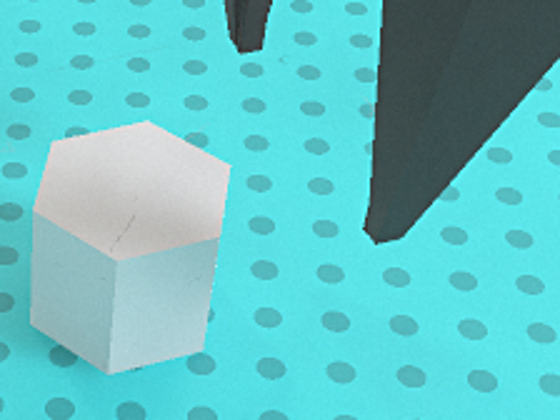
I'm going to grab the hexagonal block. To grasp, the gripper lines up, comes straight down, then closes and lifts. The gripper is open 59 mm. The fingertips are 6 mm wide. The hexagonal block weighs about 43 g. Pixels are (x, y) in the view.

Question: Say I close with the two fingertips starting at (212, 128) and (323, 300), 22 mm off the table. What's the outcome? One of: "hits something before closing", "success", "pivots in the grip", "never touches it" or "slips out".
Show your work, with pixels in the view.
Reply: Way in: clear.
Between the pads: nothing. They close 6 mm to the side of it.
Answer: never touches it
